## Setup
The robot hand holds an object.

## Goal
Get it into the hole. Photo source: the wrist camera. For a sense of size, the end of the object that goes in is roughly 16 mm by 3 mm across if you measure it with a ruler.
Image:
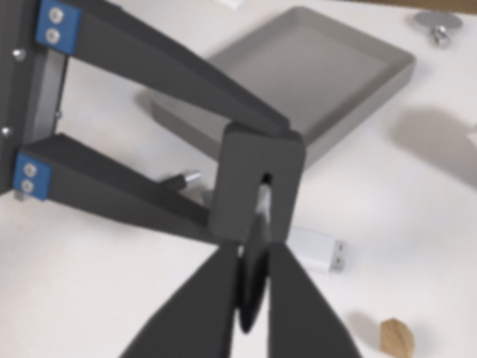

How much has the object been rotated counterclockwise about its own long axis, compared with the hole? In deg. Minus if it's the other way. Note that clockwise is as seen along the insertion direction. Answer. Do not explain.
10
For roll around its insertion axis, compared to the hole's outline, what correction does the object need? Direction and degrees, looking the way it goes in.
Clockwise 10°
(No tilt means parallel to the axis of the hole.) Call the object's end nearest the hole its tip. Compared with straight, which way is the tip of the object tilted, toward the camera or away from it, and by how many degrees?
Toward the camera, 3°
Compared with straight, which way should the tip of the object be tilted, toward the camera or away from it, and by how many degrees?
Away from the camera, 3°
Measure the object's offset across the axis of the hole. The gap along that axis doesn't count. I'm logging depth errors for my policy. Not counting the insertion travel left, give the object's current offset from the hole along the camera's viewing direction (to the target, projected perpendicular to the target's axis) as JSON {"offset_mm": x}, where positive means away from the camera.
{"offset_mm": -6}
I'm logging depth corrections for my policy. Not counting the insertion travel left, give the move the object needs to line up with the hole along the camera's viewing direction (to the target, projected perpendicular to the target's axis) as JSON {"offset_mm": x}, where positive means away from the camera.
{"offset_mm": 6}
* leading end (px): (264, 205)
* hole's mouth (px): (264, 194)
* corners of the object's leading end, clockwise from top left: (260, 185), (269, 185), (269, 225), (260, 225)
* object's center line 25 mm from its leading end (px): (258, 245)
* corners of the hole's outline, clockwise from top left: (263, 172), (273, 174), (264, 214), (255, 213)
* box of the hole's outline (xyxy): [255, 172, 273, 214]
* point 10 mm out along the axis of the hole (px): (264, 205)
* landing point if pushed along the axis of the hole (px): (263, 179)
